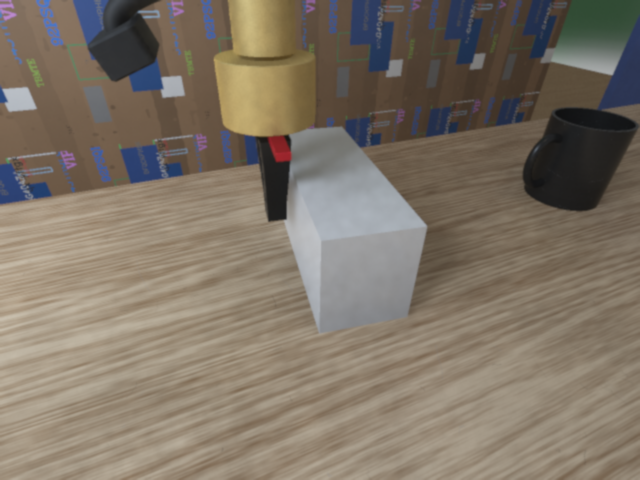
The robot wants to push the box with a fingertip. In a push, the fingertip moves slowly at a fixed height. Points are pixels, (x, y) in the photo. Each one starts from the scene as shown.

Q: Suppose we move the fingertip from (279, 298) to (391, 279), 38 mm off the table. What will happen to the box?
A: It slides, and turns counterclockwise by about 30° (seen from above).

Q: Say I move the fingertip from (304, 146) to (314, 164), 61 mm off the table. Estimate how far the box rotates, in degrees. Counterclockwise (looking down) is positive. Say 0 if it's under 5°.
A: 0

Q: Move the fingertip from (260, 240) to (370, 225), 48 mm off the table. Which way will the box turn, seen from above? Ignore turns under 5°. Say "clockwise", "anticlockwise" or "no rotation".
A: anticlockwise
